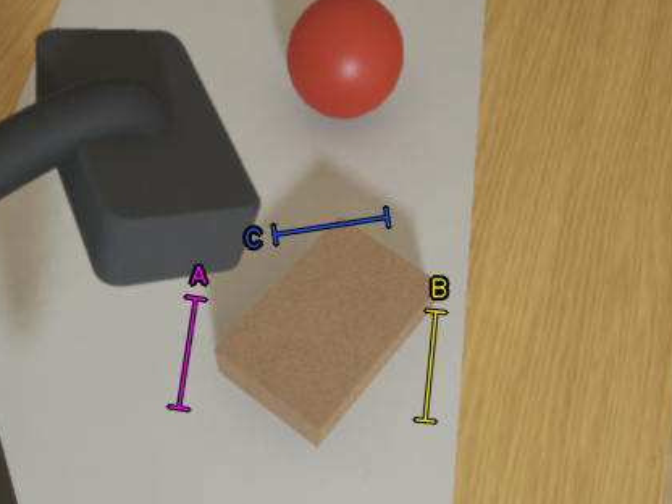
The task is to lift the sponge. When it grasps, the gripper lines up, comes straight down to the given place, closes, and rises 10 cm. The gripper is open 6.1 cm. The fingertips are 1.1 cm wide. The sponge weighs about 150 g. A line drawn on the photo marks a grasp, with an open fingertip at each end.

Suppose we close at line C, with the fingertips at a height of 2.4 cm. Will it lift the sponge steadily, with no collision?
No
